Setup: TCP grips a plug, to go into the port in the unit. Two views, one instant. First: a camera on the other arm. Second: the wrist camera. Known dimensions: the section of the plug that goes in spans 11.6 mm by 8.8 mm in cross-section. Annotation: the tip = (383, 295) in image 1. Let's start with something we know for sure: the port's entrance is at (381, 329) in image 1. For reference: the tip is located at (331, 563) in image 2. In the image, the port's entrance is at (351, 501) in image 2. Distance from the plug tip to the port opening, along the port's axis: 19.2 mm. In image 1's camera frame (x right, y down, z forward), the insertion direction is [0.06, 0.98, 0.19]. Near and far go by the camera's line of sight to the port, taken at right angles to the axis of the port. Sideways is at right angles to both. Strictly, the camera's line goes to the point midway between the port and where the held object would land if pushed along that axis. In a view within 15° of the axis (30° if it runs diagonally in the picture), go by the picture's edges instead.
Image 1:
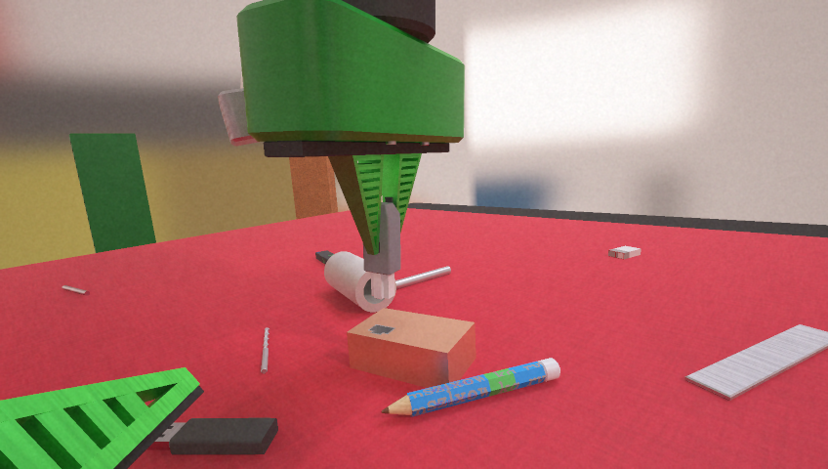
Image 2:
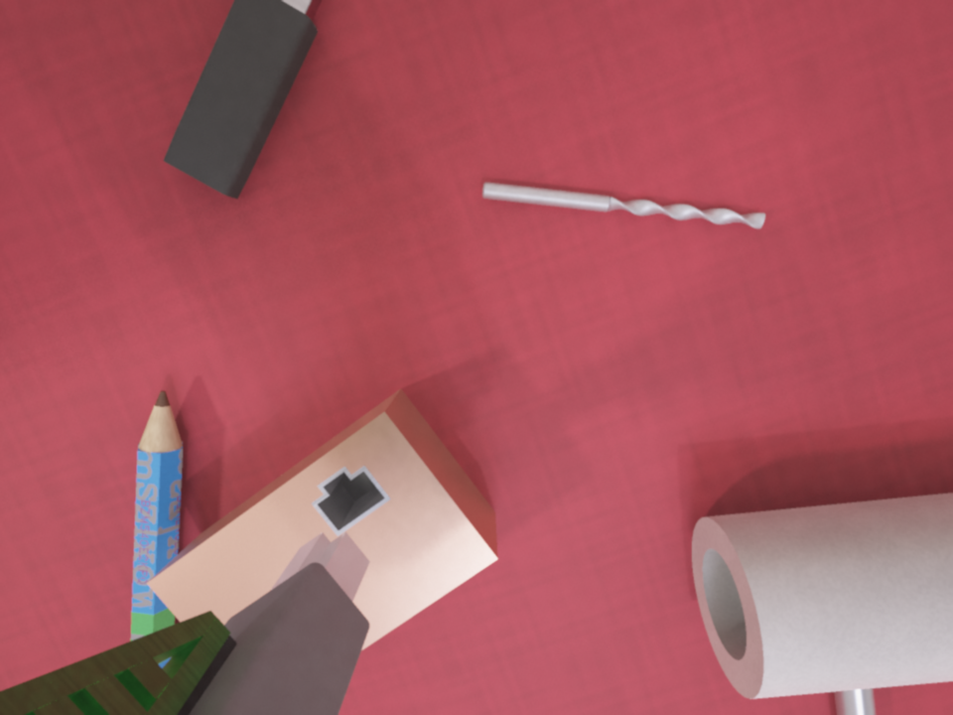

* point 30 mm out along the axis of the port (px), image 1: (377, 278)
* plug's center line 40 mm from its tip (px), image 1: (381, 226)
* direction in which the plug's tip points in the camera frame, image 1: [0.01, 0.98, 0.21]
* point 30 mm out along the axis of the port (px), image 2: (303, 583)
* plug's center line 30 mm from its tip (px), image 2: (252, 707)
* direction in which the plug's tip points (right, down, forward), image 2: [0.05, -0.18, 0.98]
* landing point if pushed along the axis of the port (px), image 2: (357, 514)
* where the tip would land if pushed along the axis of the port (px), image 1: (385, 327)

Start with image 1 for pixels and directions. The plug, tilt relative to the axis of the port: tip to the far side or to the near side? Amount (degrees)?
far side, 1°

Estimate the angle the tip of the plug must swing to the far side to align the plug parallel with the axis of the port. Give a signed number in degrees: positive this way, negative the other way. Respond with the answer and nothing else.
-1

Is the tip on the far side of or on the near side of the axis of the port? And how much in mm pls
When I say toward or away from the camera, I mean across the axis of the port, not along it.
far side, 2 mm

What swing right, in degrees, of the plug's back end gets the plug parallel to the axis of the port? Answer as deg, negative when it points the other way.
-3

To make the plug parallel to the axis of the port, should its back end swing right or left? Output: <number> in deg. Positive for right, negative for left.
-3

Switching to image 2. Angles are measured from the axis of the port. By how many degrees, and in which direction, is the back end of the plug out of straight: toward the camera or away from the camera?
3°, away from the camera

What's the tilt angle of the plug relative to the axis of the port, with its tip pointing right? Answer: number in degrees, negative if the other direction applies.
+1
